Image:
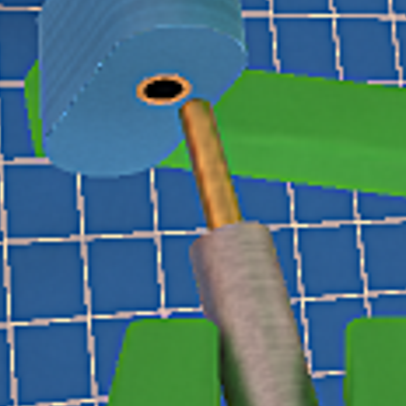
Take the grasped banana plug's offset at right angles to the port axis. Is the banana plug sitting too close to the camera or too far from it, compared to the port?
Too close
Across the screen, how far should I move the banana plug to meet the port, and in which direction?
3 mm to the left
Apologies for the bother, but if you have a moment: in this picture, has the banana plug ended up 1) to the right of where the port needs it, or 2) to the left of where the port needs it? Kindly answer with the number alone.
1
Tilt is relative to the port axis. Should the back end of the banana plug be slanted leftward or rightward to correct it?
It should be slanted leftward.
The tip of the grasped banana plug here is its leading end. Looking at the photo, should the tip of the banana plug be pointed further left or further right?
It should be pointed further right.
